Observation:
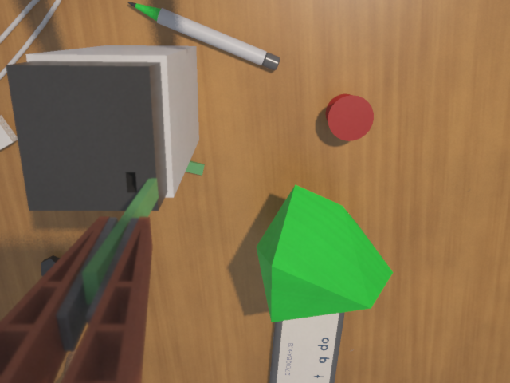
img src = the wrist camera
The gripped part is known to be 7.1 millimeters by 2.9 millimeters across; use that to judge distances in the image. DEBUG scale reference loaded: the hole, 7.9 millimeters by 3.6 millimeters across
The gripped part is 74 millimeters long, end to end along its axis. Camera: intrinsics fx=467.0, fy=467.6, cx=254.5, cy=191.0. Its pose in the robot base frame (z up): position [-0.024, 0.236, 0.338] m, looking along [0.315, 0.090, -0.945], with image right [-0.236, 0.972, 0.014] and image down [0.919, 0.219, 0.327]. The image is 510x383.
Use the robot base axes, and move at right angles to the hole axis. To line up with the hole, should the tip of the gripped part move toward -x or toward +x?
+x
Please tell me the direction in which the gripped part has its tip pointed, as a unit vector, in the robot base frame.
[0.05, -0.01, -1.00]
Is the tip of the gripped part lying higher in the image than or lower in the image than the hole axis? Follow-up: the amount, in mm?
0 mm
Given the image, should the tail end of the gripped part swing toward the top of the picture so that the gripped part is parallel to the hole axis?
no
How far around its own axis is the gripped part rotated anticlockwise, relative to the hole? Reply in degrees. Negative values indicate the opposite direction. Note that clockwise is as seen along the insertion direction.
2
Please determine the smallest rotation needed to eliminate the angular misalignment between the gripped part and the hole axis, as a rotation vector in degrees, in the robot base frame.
[1, 3, 0]
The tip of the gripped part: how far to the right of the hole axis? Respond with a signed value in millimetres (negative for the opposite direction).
10
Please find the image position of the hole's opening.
(131,182)
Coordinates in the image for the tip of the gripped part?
(153,188)
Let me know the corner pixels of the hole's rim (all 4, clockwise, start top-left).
(125,172), (135,172), (136,192), (127,192)
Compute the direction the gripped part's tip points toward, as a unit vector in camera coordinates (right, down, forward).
[-0.04, -0.28, 0.96]
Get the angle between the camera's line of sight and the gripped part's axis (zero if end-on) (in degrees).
19°
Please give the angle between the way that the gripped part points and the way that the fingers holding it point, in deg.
10°
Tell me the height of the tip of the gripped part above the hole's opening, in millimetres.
8 mm
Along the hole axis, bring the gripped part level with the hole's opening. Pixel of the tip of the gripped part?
(157,181)
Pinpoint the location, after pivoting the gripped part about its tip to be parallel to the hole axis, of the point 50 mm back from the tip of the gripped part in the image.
(116,251)
